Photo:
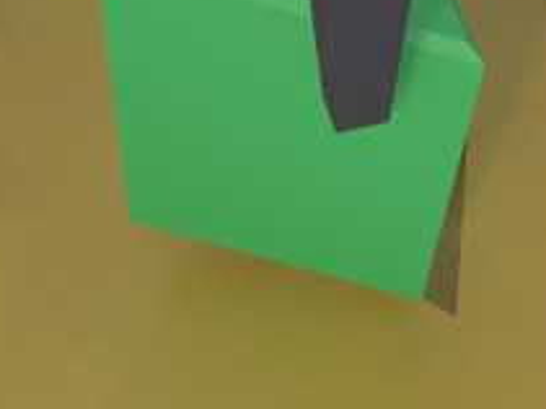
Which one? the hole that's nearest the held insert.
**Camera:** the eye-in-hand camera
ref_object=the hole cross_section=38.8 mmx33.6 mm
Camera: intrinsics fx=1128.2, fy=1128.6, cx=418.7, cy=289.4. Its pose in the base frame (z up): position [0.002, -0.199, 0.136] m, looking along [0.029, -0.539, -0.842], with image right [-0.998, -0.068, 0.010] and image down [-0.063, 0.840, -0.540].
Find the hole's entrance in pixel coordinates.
x=381, y=190
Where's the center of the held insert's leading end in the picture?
x=299, y=199
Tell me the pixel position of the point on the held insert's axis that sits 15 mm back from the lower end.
x=306, y=125
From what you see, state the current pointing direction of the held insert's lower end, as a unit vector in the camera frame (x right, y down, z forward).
[-0.14, 0.53, 0.84]
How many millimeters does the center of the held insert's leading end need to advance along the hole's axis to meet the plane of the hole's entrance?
3.1 mm
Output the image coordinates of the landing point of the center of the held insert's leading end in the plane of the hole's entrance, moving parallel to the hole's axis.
x=301, y=213
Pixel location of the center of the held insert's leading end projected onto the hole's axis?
x=380, y=176
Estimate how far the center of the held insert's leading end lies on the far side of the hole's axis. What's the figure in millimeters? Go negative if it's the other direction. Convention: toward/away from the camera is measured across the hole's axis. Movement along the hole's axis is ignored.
-2.8
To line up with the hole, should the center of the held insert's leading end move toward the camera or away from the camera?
Away
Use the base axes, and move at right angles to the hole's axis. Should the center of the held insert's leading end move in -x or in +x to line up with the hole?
-x
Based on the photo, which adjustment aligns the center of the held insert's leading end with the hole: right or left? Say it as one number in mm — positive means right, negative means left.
10.9
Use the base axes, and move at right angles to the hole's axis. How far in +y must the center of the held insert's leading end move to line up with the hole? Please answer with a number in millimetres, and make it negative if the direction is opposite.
-4.6
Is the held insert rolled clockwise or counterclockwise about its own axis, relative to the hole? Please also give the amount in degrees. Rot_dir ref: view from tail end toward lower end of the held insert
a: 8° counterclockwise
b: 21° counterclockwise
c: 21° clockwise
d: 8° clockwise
b
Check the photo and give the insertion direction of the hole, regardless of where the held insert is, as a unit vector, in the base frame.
[0.00, 0.00, -1.00]
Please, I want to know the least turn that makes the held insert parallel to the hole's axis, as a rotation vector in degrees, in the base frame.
[0, 7, 0]
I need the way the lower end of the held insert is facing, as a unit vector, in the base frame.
[0.13, 0.00, -0.99]
